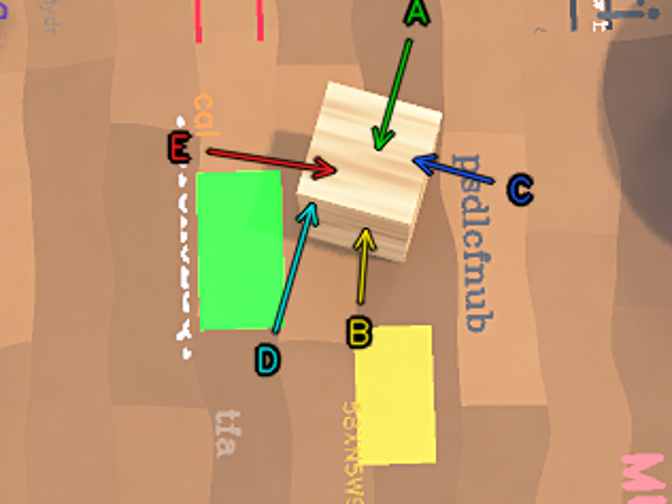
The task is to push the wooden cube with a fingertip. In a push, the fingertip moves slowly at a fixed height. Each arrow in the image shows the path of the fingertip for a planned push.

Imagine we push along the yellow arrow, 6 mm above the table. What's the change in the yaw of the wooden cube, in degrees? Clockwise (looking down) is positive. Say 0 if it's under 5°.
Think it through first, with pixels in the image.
The push goes from [360, 302] to [366, 230].
In the image, it goes mostly up.
The center of mass is at [368, 178]. Projected to the push's height, it's at [368, 194].
The push's line passes through the center of mass.
Pushing up, through the center of mass, slides it with almost no turn.
Answer: 0
